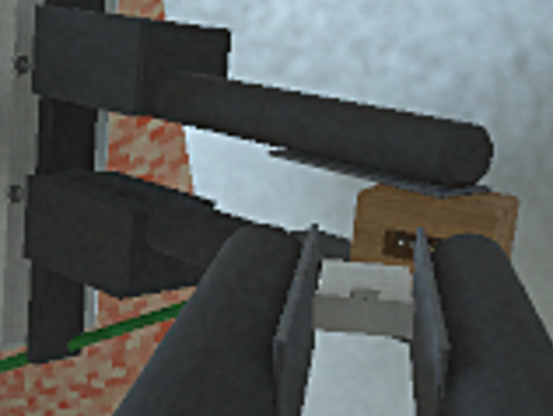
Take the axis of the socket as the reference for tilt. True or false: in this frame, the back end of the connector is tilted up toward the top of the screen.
False

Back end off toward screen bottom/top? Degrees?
Toward screen bottom, 4°

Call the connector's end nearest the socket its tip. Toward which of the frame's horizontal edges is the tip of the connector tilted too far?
Toward the top edge

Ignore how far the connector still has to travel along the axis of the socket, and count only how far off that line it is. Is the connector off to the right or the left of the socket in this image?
The left

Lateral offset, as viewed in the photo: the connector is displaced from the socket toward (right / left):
Left

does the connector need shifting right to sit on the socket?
yes

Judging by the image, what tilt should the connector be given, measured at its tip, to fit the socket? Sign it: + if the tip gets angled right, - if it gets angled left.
18°

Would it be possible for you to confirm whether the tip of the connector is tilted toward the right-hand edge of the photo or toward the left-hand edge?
It is tilted toward the left-hand edge.
